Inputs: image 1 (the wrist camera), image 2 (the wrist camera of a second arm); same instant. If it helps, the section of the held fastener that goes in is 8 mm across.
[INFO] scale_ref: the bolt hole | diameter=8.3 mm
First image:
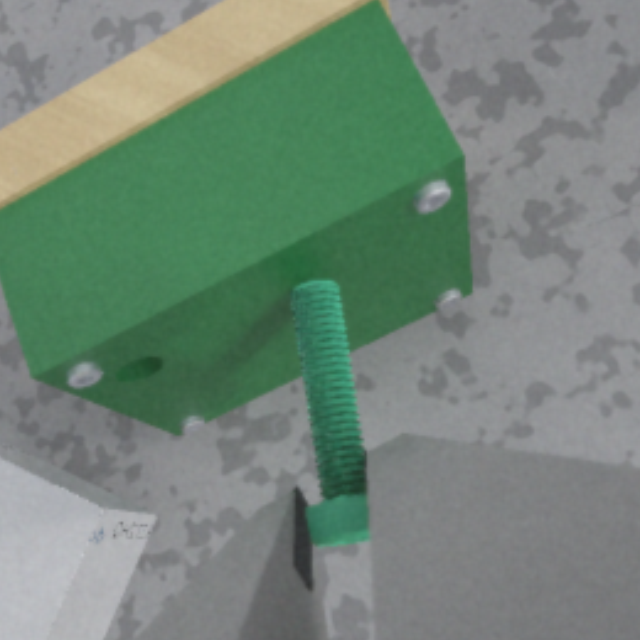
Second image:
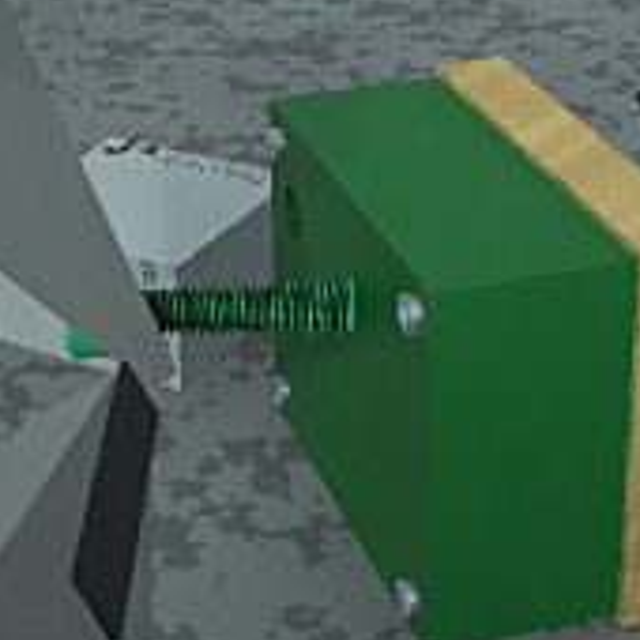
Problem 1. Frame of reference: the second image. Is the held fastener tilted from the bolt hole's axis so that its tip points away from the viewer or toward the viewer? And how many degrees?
toward, 12.2 degrees
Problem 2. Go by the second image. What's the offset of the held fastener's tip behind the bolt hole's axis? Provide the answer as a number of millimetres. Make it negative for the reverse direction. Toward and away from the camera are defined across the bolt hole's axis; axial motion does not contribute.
-27
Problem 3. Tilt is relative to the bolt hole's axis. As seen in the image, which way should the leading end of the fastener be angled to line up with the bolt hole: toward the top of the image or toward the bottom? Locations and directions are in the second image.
top
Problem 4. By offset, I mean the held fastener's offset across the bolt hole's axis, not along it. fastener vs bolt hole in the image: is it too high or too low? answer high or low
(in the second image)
low
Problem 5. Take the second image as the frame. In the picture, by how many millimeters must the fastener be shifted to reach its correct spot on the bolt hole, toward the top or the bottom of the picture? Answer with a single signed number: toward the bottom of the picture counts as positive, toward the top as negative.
-15 mm
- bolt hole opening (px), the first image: (139, 369)
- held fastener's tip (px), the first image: (313, 290)
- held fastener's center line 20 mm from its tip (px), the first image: (333, 412)
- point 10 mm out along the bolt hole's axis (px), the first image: (160, 424)
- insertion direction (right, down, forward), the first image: [-0.38, -0.89, 0.26]
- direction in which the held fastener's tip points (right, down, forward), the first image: [-0.14, -0.96, 0.24]
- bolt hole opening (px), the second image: (292, 212)
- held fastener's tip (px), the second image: (352, 307)
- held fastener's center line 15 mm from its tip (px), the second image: (244, 309)
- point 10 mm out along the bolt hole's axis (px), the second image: (229, 221)
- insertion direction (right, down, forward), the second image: [0.95, -0.13, 0.27]
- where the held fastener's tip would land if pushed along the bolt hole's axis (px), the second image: (359, 306)
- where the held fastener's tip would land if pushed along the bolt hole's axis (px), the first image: (311, 284)
